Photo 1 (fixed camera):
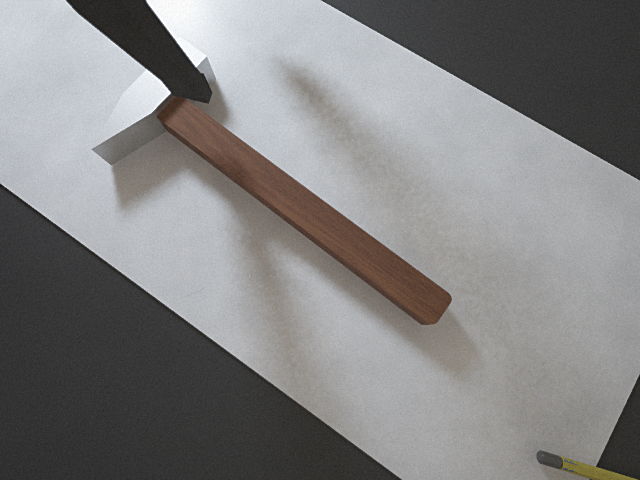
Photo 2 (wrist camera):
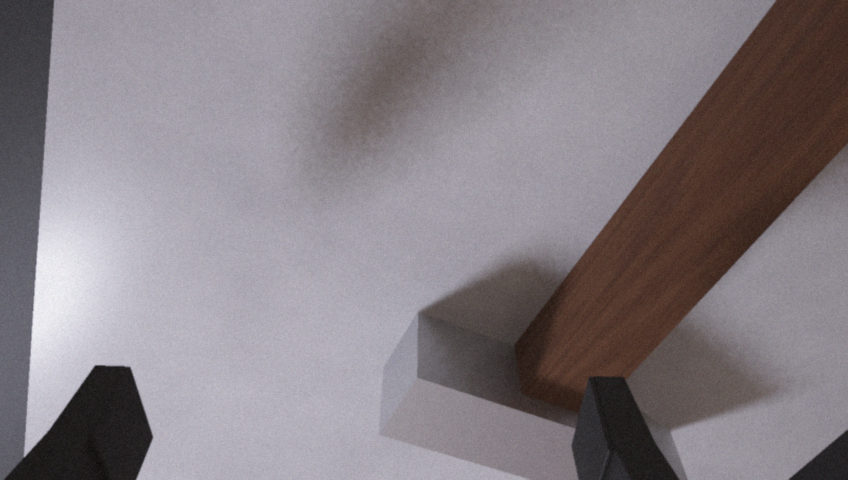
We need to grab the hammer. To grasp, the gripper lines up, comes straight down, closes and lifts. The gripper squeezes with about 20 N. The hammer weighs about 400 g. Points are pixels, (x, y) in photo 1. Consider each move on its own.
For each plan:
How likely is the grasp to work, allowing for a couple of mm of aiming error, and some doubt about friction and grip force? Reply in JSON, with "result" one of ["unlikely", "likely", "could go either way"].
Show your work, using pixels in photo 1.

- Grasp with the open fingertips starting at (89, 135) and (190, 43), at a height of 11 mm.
Way in: clear.
The fingers overlap it by 14 mm from their tips.
They meet a corner or a slope.
That's too steep for friction to hold.
Answer: {"result": "unlikely"}

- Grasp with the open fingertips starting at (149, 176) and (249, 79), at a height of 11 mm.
Way in: clear.
The fingers overlap it by 7 mm from their tips.
Width at the pads: 23 mm
Once gripped, the pads press on it head-on.
Weight: about 400 g
Center of mass: (178, 110), 20 mm horizontally from the middle of where it's gripped
The pads can hold that.
Answer: {"result": "likely"}

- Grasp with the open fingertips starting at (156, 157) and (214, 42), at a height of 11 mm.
Way in: clear.
The fingers overlap it by 14 mm from their tips.
Width at the pads: 61 mm
Once gripped, the pads press on it about 15° from head-on.
Weight: about 400 g
Center of mass: (178, 110), 12 mm horizontally from the middle of where it's gripped
The pads can hold that.
Answer: {"result": "likely"}

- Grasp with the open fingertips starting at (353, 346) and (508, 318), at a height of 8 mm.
Way in: clear.
The fingers overlap it by 10 mm from their tips.
They meet a corner or a slope.
That's too steep for friction to hold.
Answer: {"result": "unlikely"}

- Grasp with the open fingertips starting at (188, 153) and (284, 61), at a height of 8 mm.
Way in: clear.
The fingers overlap it by 11 mm from their tips.
Width at the pads: 32 mm
Once gripped, the pads press on it head-on.
Weight: about 400 g
Center of mass: (178, 110), 25 mm horizontally from the middle of where it's gripped
The pads can hold that.
Answer: {"result": "likely"}

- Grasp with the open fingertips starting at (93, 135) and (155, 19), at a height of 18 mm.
Way in: a finger hits the hammer at (103, 136).
Answer: {"result": "unlikely"}
